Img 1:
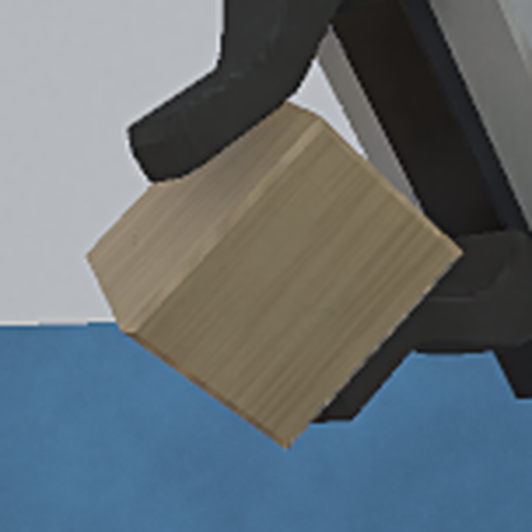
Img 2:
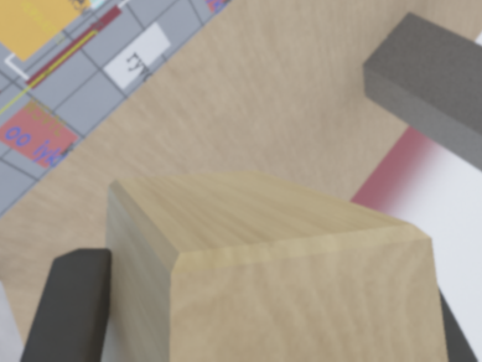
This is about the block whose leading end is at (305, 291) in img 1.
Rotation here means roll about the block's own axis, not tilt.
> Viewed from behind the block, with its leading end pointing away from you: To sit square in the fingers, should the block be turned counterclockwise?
Yes
